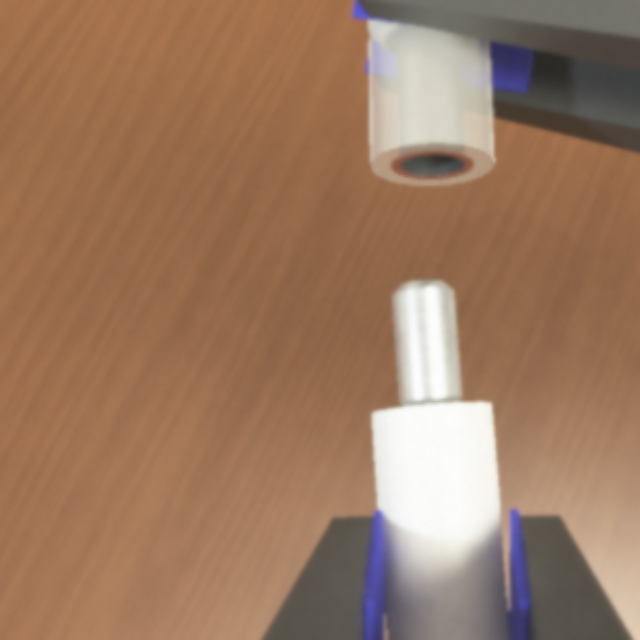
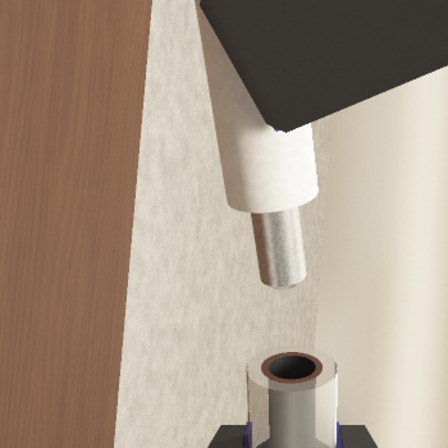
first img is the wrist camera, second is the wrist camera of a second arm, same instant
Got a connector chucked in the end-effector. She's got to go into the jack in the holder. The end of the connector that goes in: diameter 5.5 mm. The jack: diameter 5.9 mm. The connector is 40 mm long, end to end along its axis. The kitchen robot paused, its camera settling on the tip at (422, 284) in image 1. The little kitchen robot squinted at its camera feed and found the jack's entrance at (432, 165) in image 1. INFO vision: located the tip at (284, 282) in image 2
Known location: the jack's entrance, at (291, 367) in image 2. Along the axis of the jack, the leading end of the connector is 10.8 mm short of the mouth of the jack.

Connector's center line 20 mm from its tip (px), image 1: (439, 514)
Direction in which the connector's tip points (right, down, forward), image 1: [-0.08, -0.98, 0.18]
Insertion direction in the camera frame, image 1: [-0.03, -0.96, 0.29]
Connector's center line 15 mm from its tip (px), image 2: (268, 161)
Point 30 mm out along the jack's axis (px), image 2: (290, 124)
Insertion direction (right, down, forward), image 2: [0.01, 0.93, 0.37]
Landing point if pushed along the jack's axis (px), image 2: (285, 362)
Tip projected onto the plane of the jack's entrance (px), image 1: (419, 168)

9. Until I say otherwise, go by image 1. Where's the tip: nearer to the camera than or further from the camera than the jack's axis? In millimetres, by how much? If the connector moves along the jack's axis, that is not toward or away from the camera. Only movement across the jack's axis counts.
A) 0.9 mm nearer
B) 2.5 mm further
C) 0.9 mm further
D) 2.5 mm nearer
C

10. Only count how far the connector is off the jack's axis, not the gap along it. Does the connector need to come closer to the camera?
Yes.

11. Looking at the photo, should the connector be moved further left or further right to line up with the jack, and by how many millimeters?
Further right, 1.2 mm

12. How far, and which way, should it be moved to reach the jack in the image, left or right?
1.2 mm right

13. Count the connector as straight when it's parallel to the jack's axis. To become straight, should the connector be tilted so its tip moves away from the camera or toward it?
It should be tilted so its tip moves away from the camera.

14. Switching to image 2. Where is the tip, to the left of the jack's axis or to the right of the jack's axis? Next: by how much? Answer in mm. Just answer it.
0.8 mm left

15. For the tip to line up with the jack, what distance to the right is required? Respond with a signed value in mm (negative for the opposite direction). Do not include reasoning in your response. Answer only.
0.8

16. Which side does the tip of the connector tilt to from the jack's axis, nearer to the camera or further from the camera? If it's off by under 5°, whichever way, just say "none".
none

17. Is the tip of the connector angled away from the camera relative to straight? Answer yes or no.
yes
